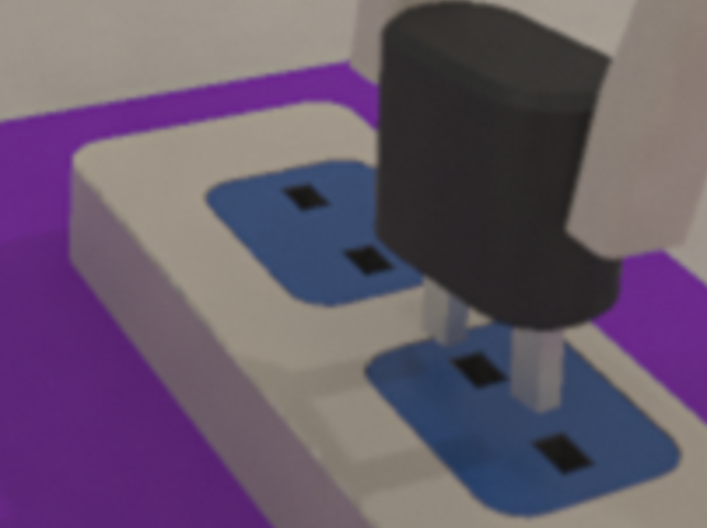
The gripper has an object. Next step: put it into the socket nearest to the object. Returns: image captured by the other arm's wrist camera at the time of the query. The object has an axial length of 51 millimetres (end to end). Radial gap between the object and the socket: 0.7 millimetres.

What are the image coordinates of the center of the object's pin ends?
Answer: (487, 369)
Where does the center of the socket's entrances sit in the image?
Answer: (519, 410)
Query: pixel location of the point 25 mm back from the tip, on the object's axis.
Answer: (496, 213)
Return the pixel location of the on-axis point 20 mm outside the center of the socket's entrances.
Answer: (535, 292)
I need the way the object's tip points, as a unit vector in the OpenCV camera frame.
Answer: [-0.04, 0.96, 0.27]
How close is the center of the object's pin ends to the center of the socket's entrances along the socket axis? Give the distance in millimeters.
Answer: 4.2 mm
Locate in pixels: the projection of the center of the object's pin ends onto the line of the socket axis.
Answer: (522, 385)
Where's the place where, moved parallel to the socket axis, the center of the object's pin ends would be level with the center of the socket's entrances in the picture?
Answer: (484, 393)
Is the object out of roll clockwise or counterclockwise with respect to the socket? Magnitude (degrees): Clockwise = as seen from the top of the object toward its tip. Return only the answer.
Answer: Counterclockwise, 4°
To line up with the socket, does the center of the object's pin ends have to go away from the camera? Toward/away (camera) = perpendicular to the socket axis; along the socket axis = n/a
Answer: No
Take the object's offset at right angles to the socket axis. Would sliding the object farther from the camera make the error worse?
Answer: Yes
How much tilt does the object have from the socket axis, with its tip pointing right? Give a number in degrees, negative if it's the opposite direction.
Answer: 4
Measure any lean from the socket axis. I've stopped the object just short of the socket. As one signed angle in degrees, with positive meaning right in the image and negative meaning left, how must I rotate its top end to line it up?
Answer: 4°
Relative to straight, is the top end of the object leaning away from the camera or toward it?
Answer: It leans 4 degrees away from the camera.
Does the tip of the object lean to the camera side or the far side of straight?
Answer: It leans to the camera side, by 4°.
